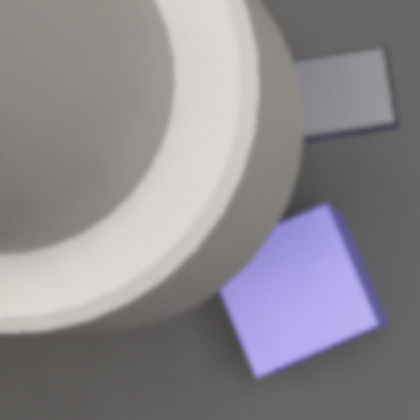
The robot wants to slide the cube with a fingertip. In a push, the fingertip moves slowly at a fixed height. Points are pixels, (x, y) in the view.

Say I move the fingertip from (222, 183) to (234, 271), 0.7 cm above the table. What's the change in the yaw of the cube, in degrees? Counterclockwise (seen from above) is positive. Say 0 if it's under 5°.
32
